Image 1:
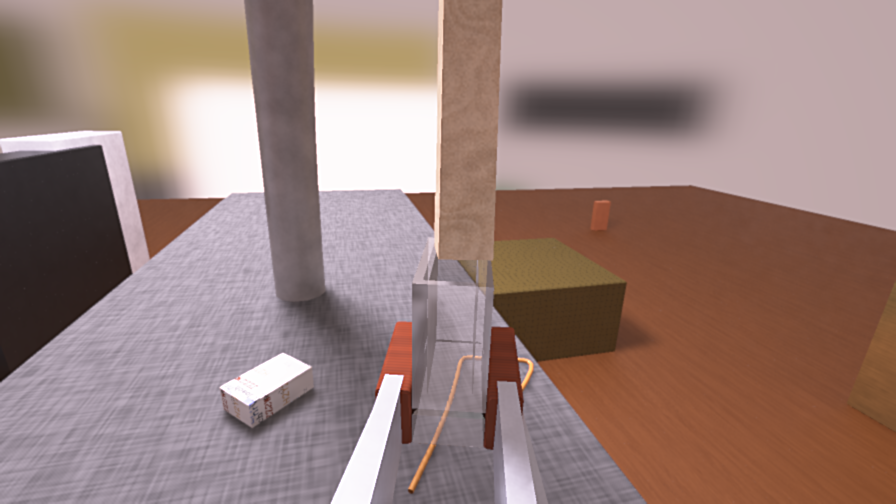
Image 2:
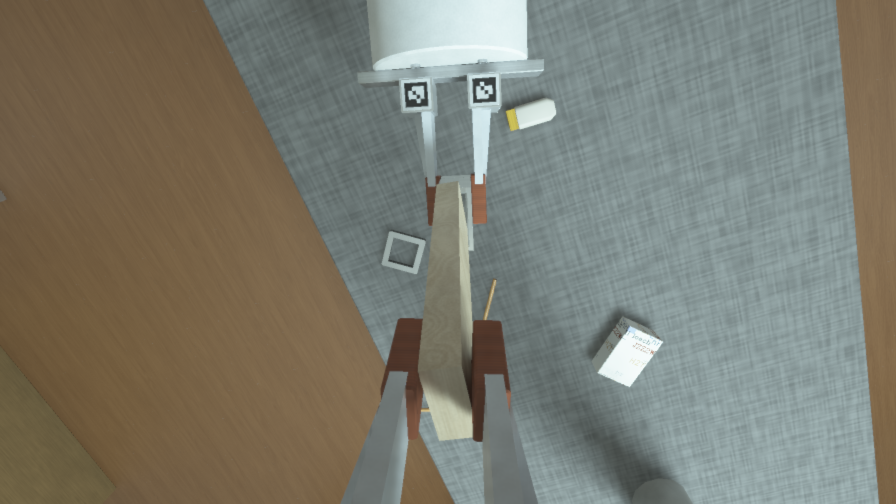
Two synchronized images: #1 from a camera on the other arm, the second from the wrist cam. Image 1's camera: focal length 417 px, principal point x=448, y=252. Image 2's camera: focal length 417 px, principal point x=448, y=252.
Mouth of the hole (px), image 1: x=456, y=258
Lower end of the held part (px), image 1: x=459, y=251
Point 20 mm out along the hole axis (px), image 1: x=458, y=176
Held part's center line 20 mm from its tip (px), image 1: x=462, y=160
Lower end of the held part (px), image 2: x=452, y=207
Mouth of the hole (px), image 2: x=455, y=220
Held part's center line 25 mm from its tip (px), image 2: x=452, y=231
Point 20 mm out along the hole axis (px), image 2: x=454, y=231
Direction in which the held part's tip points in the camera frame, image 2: [0.02, -0.51, 0.86]
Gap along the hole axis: 4.5 mm
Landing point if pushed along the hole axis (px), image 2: x=452, y=205
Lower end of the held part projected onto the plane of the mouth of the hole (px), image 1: x=459, y=270

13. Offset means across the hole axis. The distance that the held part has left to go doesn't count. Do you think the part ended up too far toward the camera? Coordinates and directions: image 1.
Yes

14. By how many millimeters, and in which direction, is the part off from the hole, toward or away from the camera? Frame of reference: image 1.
7.7 mm toward the camera

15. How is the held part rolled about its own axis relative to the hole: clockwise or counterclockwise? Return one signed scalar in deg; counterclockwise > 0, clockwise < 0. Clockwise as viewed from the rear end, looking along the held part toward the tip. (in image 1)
7

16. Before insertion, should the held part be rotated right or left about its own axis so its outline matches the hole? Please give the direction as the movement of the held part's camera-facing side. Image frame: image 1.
Left

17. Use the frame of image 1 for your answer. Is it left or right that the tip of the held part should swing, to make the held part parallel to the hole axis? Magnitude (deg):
1° left

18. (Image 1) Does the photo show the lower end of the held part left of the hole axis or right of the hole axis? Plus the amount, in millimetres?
0.8 mm right

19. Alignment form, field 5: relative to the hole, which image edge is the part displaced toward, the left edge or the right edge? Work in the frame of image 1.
Right edge

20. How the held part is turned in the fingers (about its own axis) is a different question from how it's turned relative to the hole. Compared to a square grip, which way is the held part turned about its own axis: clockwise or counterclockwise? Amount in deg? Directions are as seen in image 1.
11° counterclockwise

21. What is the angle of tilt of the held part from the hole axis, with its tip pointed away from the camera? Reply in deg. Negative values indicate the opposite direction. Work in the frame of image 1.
-12

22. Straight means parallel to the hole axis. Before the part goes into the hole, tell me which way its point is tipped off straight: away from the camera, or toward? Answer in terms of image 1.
Toward
